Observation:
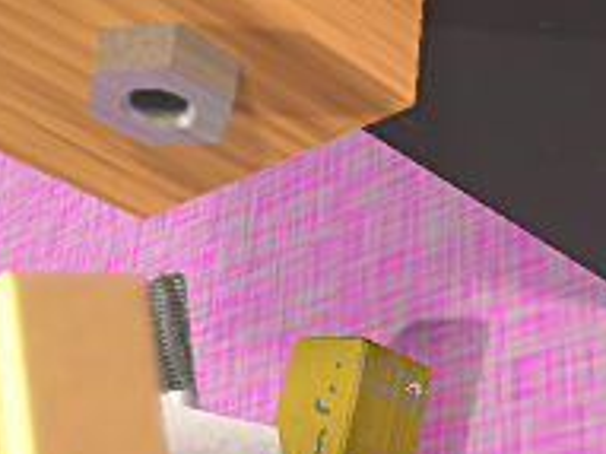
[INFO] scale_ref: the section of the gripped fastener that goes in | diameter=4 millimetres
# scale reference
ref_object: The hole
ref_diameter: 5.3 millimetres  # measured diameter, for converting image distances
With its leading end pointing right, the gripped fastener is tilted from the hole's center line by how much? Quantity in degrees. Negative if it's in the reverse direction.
-14

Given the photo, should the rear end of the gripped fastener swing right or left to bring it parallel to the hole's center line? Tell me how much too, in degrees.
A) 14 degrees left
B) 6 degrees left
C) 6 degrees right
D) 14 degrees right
A
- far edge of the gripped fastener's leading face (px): [164, 285]
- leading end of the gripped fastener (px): [165, 278]
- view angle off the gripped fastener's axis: 70 degrees

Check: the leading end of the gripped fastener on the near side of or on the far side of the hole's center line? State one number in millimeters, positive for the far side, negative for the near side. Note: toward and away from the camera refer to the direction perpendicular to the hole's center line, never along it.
17

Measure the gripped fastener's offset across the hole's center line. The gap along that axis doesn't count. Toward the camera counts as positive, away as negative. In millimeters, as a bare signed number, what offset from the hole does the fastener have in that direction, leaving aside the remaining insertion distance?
-17

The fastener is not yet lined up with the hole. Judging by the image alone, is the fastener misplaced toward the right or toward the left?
Toward the right
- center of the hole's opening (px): [158, 109]
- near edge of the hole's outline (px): [160, 93]
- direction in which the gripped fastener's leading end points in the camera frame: [-0.12, -0.94, 0.32]
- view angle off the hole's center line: 59 degrees
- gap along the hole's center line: 8 mm
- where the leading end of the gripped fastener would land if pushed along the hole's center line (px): [178, 202]
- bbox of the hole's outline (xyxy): [127, 92, 188, 125]
